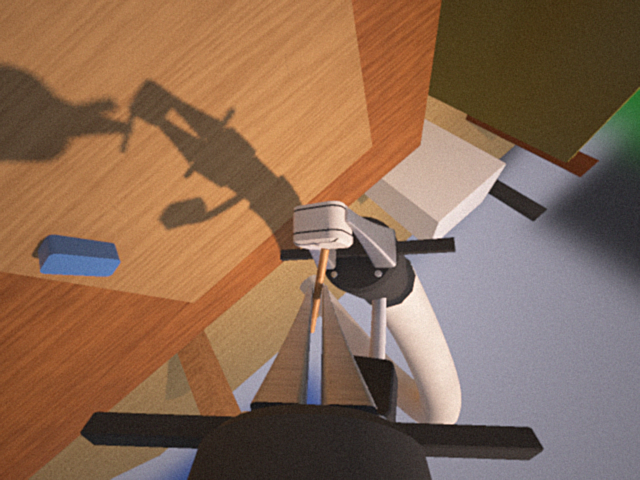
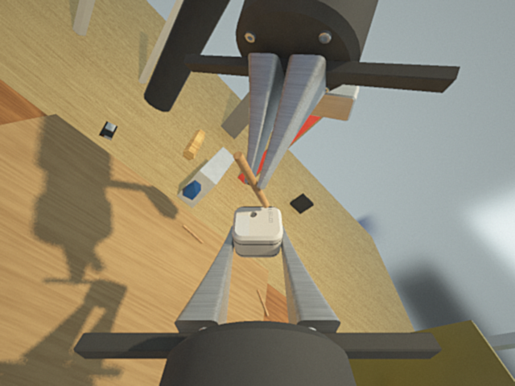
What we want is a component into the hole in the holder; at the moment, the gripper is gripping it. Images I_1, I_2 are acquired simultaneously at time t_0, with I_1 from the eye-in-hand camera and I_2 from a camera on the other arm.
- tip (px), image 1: [325, 249]
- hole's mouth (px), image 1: [315, 245]
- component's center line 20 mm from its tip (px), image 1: [318, 286]
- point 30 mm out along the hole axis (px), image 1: [315, 302]
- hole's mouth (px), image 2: [252, 214]
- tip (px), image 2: [265, 205]
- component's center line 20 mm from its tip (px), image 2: [256, 187]
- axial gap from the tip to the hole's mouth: 3.1 mm
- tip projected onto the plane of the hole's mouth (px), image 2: [265, 208]
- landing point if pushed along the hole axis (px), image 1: [325, 243]
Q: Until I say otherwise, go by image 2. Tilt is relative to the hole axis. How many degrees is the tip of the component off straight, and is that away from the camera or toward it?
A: 14°, away from the camera
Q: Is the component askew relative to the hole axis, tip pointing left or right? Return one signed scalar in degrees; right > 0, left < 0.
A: 17
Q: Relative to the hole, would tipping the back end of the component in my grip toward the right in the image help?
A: Yes
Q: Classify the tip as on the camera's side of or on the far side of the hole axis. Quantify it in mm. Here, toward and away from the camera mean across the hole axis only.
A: far side, 4.7 mm
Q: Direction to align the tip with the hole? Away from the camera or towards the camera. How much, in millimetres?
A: towards, 4.7 mm
